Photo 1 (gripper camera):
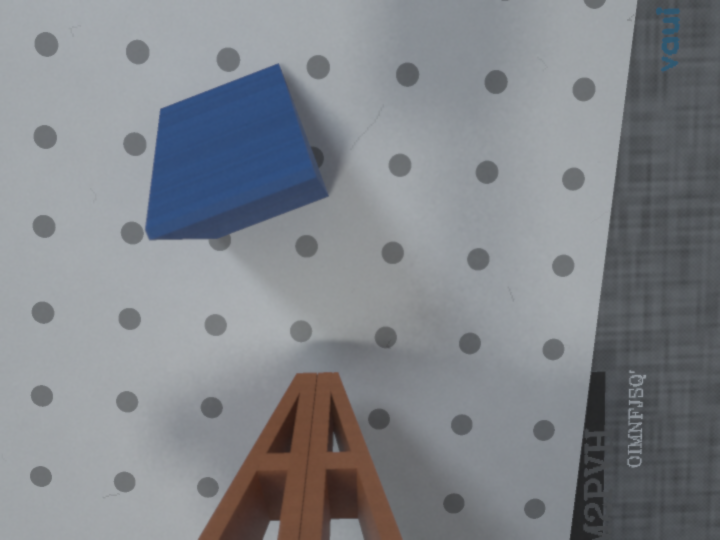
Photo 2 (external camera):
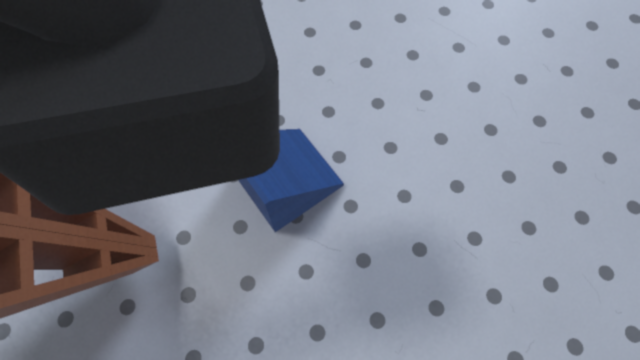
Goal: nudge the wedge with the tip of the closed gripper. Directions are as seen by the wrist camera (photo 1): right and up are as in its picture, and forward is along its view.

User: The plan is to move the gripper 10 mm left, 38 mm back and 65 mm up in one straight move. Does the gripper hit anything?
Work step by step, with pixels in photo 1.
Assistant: Path of the gripper's tip: (319, 392) to (236, 62)
Height above the table: 10 mm to 42 mm
After 45 mm, a finger hits the wedge at (249, 204).
Answer: Yes
